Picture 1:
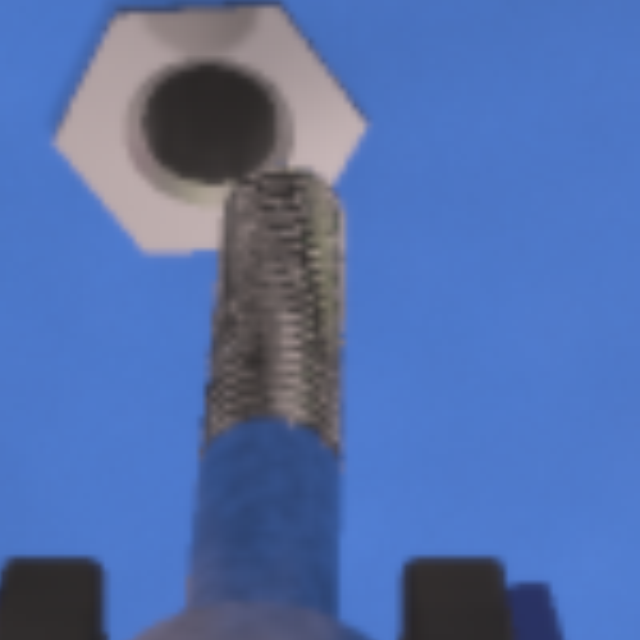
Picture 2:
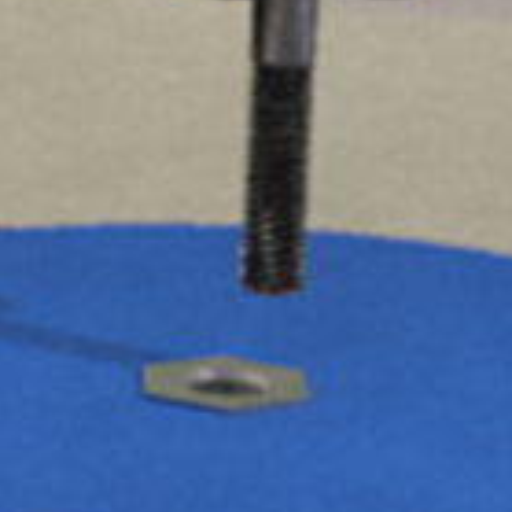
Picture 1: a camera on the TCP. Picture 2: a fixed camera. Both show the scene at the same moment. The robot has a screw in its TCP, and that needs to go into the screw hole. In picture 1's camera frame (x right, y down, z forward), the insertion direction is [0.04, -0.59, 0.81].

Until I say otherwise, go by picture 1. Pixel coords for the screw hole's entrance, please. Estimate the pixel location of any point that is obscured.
(209,133)
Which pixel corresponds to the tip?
(284,215)
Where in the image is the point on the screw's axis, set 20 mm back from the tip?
(274,396)
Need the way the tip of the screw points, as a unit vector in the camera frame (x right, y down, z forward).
[0.04, -0.59, 0.81]
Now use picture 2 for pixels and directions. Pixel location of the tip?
(270,289)
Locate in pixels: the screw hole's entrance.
(225,381)
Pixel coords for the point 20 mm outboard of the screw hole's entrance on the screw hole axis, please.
(233,213)
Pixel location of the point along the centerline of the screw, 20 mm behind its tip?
(279,120)
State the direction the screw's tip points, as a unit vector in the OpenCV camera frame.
[-0.05, 0.99, 0.14]
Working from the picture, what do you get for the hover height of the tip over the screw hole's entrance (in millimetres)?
10.5
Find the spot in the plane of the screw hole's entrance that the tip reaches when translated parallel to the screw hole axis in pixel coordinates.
(266,377)
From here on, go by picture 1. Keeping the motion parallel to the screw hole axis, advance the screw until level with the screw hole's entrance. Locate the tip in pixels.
(288,136)
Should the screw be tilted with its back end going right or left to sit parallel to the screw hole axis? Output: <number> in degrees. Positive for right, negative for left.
0
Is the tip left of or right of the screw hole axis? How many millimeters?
5.4 mm right
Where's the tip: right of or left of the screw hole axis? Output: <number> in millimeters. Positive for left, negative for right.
-5.4
